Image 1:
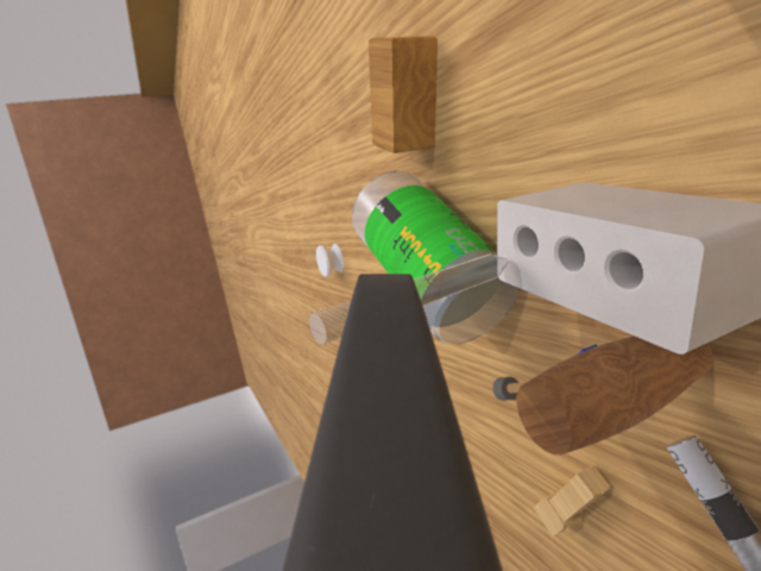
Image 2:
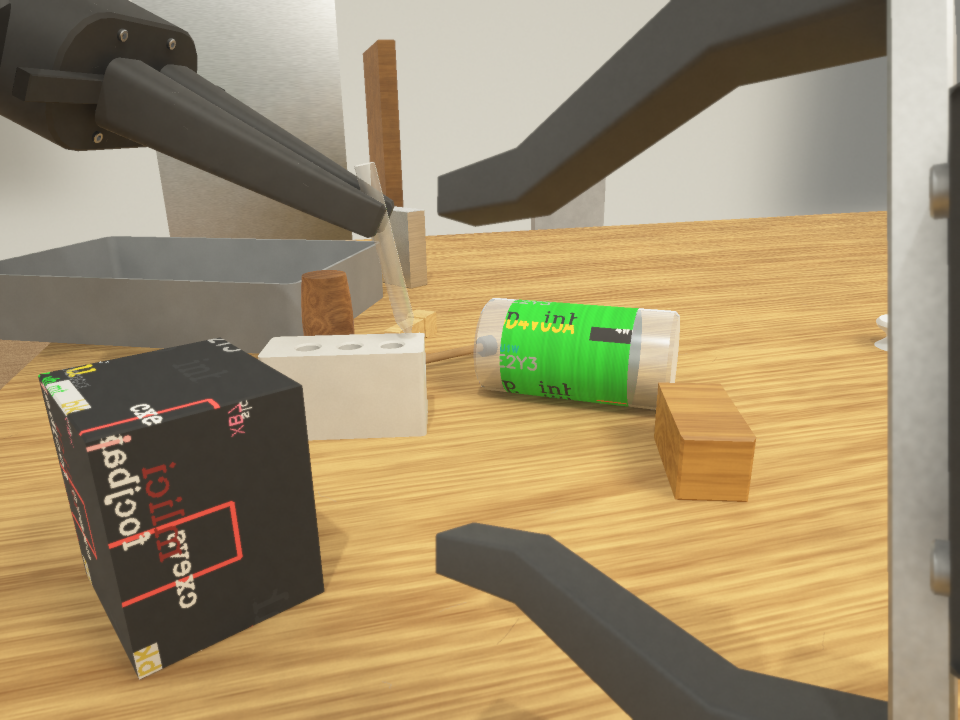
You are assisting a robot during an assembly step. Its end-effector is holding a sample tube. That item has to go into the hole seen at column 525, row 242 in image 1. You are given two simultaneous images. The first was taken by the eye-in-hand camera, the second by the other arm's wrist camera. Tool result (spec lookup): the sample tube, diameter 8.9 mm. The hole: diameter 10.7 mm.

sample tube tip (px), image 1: x=506, y=261
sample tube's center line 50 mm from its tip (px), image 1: x=400, y=298
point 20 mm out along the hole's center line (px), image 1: x=478, y=255
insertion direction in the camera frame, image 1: [0.89, -0.24, 0.39]
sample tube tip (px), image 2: x=408, y=334
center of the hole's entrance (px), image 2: x=391, y=344
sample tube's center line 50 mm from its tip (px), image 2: x=381, y=231
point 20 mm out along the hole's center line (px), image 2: x=389, y=302
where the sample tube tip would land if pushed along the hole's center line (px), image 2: x=408, y=338
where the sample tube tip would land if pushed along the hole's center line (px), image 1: x=510, y=260
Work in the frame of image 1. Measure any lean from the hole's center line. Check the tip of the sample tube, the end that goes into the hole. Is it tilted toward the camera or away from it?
Away from it
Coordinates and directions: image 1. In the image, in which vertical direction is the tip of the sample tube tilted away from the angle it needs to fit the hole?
Up
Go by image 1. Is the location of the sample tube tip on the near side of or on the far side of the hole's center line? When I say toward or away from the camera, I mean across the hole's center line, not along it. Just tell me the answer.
far side
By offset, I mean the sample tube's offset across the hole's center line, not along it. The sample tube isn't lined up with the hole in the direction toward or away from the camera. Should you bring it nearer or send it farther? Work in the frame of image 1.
Nearer
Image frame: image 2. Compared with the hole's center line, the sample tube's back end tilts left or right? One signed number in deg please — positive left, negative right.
11.1
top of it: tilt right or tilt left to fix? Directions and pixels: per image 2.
right
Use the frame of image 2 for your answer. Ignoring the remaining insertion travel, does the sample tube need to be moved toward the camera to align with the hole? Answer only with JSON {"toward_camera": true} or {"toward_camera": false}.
{"toward_camera": true}
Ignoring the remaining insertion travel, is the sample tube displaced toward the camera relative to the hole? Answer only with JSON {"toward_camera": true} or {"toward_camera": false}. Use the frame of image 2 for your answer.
{"toward_camera": false}
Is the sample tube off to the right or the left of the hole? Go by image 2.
It's off to the right.
